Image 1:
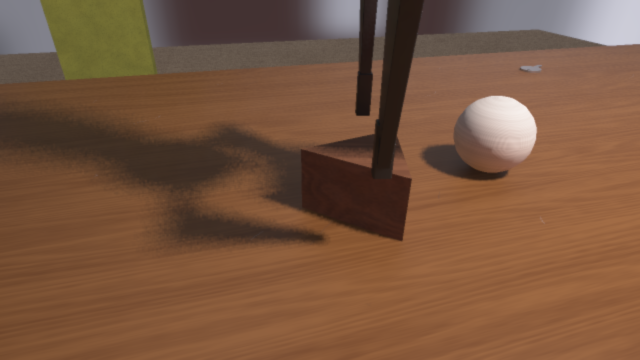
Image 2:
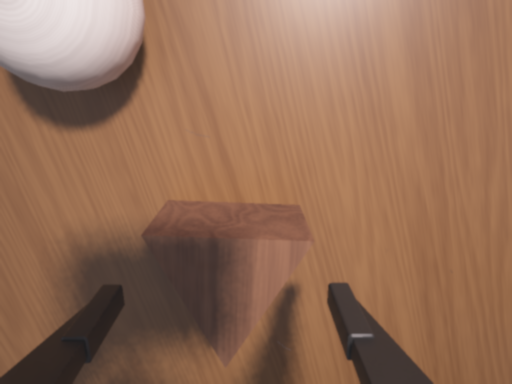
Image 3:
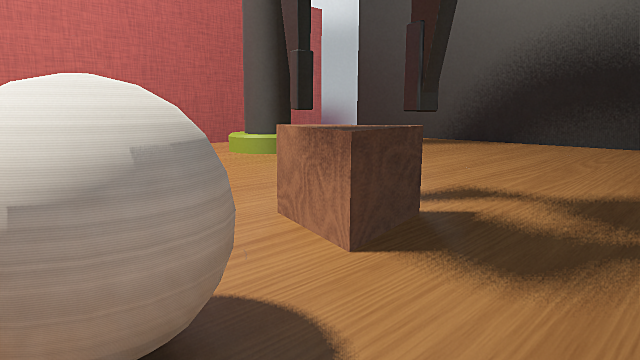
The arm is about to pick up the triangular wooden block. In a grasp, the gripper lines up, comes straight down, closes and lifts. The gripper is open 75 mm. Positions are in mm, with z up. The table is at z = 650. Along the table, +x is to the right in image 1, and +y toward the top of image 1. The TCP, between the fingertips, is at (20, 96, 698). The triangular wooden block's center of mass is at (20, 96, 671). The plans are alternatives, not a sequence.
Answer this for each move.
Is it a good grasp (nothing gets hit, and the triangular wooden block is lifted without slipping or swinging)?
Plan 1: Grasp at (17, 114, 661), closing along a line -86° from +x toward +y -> No
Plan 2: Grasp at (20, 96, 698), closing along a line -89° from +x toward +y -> No
